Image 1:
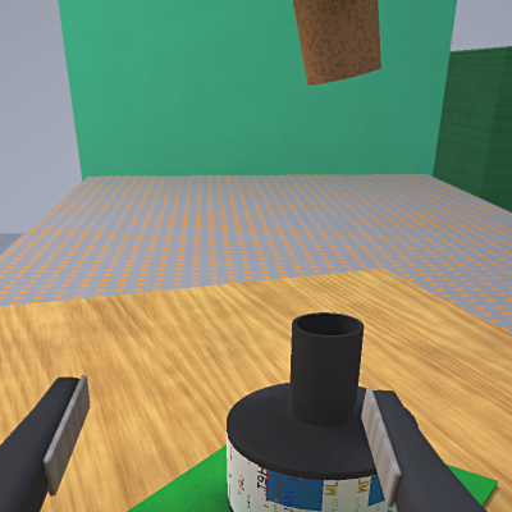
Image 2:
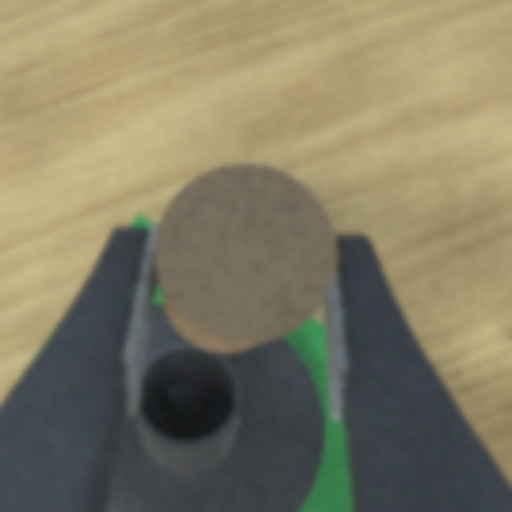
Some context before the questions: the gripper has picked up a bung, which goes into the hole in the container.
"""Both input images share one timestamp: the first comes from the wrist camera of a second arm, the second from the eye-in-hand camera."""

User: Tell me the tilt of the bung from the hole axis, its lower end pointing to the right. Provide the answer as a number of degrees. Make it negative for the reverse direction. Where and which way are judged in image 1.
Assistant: 11.7
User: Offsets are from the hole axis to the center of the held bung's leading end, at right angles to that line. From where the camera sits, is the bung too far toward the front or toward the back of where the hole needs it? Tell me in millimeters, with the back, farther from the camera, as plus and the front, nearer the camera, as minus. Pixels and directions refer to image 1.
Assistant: -6.9 mm
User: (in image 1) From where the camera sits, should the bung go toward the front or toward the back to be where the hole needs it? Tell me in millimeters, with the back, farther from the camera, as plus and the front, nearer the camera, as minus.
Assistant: +6.9 mm
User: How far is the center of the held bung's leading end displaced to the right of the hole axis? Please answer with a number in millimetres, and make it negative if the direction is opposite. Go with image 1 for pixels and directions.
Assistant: -0.2
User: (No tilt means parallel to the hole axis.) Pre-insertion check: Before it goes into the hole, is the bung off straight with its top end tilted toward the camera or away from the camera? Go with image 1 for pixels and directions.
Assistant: Its top end is tilted 3.8° toward the camera.
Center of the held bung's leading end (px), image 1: [343, 76]
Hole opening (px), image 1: [327, 324]
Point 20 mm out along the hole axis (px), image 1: [331, 267]
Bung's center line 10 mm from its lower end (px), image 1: [339, 34]
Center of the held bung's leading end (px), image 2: [226, 287]
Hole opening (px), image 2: [187, 394]
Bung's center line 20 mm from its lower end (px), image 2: [237, 268]
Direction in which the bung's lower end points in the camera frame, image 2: [-0.14, 0.07, 0.99]
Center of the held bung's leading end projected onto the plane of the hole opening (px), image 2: [216, 397]
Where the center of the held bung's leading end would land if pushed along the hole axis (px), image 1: [327, 331]
